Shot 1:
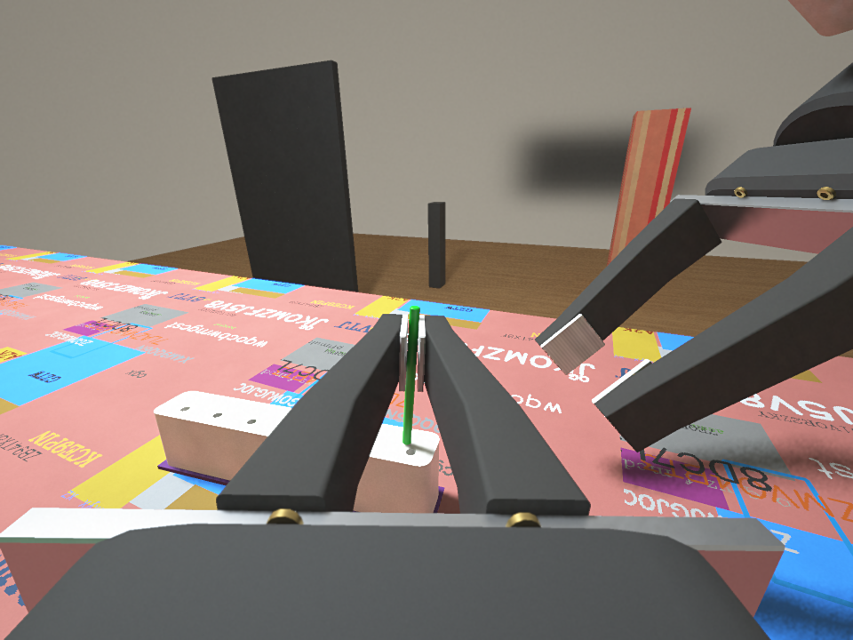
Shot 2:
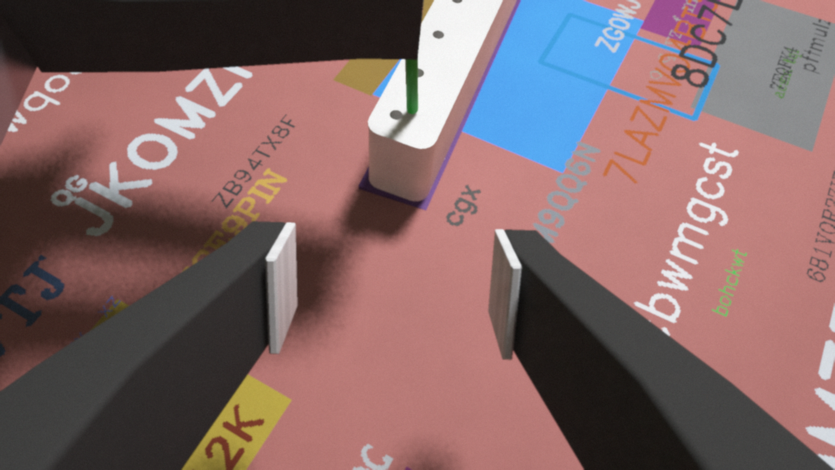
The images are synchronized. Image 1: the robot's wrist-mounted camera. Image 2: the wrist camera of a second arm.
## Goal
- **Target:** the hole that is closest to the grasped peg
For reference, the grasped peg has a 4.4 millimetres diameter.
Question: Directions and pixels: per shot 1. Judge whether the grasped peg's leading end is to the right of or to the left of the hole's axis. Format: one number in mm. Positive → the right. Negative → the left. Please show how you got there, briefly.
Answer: Tip at (406, 442), hole at (410, 452)
Gap along the axis ≈ 1.0 mm
Pushed straight in, it lands at (406, 444)
Its miss has a component of 4.0 px to the left
Scale that way ≈ 2.13 px/mm
Offset = 4.0 / 2.13 = 1.9 mm
Answer: -1.9
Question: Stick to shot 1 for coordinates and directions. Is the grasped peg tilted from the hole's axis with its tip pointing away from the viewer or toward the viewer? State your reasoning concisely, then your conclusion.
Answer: If it were straight, the grasped peg would be seen about 53° from end-on
It's seen about 49° from end-on
Its back end leans 53 - 49 = 4° toward the viewer, so its tip points away from the viewer
Answer: Away
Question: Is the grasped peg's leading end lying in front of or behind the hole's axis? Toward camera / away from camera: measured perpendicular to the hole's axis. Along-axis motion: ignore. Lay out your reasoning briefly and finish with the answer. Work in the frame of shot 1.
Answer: Shot 1: tip at (406, 442), hole at (410, 452)
Shot 2: tip at (412, 109), hole at (396, 114)
Let g be the gap along the axis, d the offset away from shot 1's camera, and s the offset to the right in shot 1
s ≈ -1.9 mm
In shot 1 it looks 4.4 mm out along the axis: 0.78 g + 0.62 d = 4.4
In shot 2 it looks 5.8 mm across the axis (right is positive): 1.0 d - 0.02 s = 5.8
Solving: g = 1.1 mm, d = 5.8 mm
Answer: Behind
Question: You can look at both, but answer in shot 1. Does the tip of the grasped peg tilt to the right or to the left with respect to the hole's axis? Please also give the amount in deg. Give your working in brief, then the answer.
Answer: Tip at (406, 442)
50 mm back along its center line: (412, 348)
If it were straight, that would be at (405, 345)
The difference has a component of 7.3 px to the right
At about 2.34 px/mm, that's 7.3 / 2.34 = 3.1 mm
Its back end leans asin(3.1 / 50) = 4° that way, so its tip points to the left
Answer: Left, 4 degrees
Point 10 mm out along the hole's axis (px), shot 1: (410, 433)
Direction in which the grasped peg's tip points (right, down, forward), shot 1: [-0.07, 0.92, 0.38]
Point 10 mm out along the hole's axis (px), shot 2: (396, 95)
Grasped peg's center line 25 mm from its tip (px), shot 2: (411, 62)
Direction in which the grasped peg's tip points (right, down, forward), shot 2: [0.00, 0.43, 0.90]
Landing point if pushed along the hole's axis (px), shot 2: (412, 111)
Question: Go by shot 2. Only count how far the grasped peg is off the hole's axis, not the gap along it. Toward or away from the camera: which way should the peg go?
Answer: Toward the camera
